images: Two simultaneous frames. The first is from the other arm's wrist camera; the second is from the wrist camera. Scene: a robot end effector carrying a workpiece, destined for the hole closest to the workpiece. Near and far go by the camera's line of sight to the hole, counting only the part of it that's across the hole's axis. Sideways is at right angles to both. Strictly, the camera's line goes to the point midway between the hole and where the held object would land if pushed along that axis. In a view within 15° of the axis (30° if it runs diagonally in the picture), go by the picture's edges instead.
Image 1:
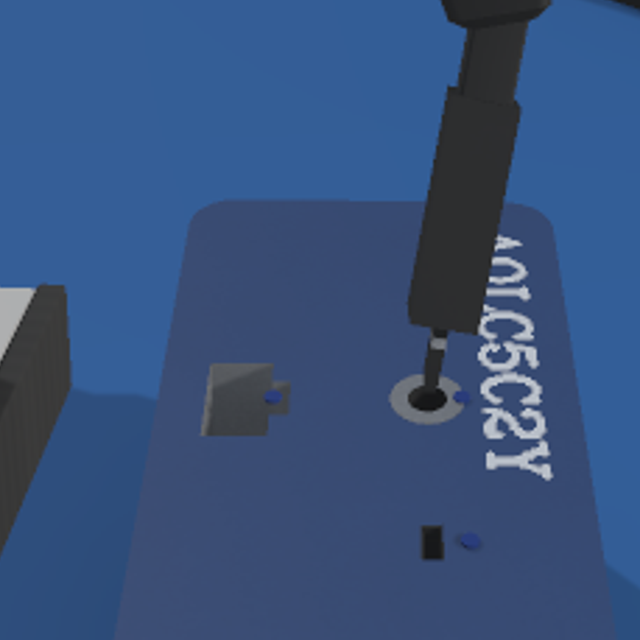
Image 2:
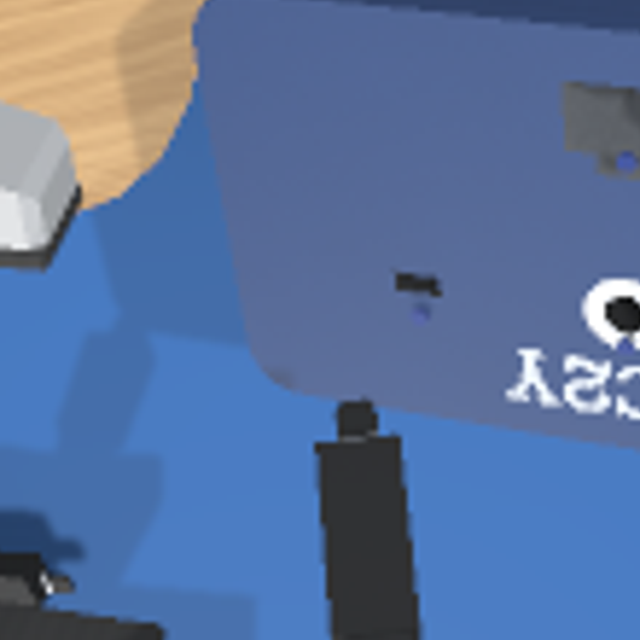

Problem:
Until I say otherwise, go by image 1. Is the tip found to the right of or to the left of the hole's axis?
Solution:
Left
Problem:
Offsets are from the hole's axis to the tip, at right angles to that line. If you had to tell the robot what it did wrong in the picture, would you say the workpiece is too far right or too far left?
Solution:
I'd say it's too far left.
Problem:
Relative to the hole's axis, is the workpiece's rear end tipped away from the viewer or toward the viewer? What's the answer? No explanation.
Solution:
Away
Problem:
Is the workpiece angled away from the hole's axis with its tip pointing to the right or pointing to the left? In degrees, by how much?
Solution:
Left, 7.8°
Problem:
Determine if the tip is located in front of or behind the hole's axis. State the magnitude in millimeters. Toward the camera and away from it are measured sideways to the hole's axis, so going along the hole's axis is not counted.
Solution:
Behind, 0.6 mm
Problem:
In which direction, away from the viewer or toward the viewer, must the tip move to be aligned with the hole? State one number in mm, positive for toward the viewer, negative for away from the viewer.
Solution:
+0.6
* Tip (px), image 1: (428, 388)
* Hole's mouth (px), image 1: (432, 542)
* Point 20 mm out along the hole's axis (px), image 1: (439, 396)
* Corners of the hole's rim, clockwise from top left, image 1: (422, 526), (440, 526), (442, 558), (423, 559)
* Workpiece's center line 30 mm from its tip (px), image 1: (485, 90)
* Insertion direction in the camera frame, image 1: [-0.06, 0.85, 0.52]
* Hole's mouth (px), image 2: (417, 284)
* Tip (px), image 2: (355, 404)
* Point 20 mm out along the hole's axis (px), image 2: (351, 408)
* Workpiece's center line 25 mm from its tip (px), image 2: (374, 613)
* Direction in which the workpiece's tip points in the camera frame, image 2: [-0.08, -0.87, 0.49]
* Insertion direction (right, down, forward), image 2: [0.33, -0.76, 0.56]
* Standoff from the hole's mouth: 20.5 mm
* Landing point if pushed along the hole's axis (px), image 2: (422, 276)
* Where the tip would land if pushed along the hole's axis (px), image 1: (421, 537)
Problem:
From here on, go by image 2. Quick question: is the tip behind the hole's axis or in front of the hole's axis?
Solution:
In front
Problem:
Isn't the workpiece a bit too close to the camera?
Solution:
Yes
